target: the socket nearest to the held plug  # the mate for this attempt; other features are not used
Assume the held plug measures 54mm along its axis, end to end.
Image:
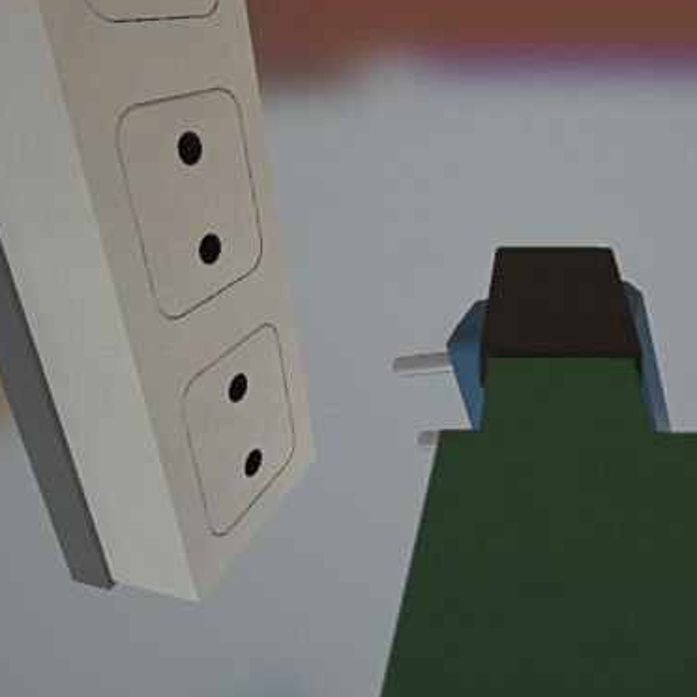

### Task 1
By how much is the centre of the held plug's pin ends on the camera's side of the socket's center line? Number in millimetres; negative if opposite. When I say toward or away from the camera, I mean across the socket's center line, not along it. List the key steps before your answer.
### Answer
Tip at (409, 405), socket at (246, 426)
Gap along the axis ≈ 30.2 mm
Pushed straight in, it lands at (288, 386)
Its miss has a component of 30.8 px away from the camera
Scale that way ≈ 2.57 px/mm
Offset = 30.8 / 2.57 = 12.0 mm
=> -12.0

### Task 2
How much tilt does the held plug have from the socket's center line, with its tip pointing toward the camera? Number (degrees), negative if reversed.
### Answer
-10

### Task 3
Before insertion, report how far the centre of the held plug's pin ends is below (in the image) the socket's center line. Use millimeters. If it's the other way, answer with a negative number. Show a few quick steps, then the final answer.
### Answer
Tip at (409, 405), socket at (246, 426)
Gap along the axis ≈ 30.2 mm
Pushed straight in, it lands at (288, 386)
Its miss has a component of 46.3 px up in the image
Scale that way ≈ 4.75 px/mm
Offset = 46.3 / 4.75 = 9.7 mm
=> -9.7

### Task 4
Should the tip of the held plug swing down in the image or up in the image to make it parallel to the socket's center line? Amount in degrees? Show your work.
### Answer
Tip at (409, 405)
50 mm back along its center line: (634, 387)
If it were straight, that would be at (638, 440)
The difference has a component of 48.4 px up in the image
At about 5.15 px/mm, that's 48.4 / 5.15 = 9.4 mm
Its rear end leans asin(9.4 / 50) = 11° that way, so its tip points down in the image
=> up, 11°

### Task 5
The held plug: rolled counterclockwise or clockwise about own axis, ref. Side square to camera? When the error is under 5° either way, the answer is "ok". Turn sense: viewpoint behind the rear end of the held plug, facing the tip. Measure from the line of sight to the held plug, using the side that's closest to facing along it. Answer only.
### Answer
counterclockwise
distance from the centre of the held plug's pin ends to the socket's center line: 15.5 mm
